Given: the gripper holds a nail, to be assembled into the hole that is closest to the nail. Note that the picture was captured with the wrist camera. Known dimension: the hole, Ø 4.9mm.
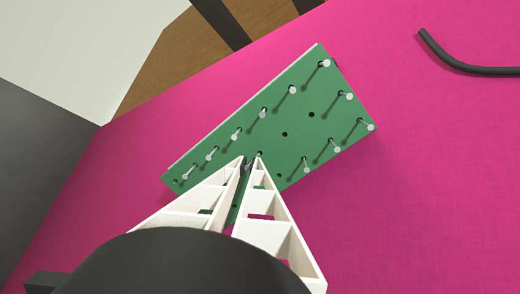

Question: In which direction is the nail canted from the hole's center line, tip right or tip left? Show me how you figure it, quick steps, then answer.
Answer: Tip at (259, 152)
30 mm back along its center line: (250, 164)
If it were straight, that would be at (256, 165)
The difference has a component of 6.6 px left
At about 1.23 px/mm, that's 6.6 / 1.23 = 5.4 mm
Its rear end leans asin(5.4 / 30) = 10° that way, so its tip points right
Answer: right
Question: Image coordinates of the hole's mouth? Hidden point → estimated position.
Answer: (259, 153)
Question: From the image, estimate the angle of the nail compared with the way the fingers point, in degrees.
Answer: 11°
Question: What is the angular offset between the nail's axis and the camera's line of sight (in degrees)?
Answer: 24°
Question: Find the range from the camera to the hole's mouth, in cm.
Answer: 20.9 cm
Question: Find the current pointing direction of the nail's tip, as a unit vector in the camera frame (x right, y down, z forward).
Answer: [0.25, -0.30, 0.92]
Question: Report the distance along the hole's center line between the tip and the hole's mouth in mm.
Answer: Unclear at this size: probably 0 to 5 mm. A closer look would settle it.
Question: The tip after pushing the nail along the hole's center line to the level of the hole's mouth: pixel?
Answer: (260, 152)
